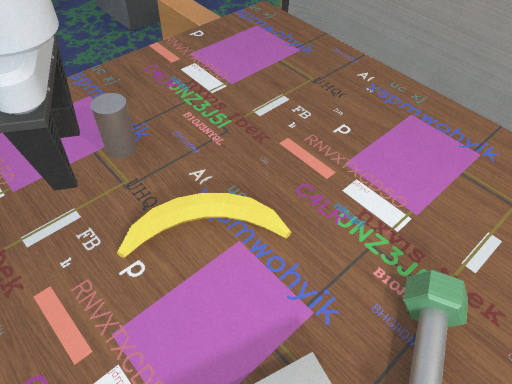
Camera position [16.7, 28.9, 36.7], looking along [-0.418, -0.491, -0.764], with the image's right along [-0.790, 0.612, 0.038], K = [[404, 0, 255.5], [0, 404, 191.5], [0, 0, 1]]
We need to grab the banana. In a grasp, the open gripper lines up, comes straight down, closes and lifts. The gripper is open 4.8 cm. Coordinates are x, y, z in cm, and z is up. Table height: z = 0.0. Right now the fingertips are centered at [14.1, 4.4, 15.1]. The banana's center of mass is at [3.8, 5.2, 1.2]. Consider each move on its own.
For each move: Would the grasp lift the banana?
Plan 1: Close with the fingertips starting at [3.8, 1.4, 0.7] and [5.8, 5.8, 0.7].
Yes.
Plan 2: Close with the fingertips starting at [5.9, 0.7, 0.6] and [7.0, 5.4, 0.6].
Yes.
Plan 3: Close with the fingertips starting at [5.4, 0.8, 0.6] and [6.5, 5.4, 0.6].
Yes.
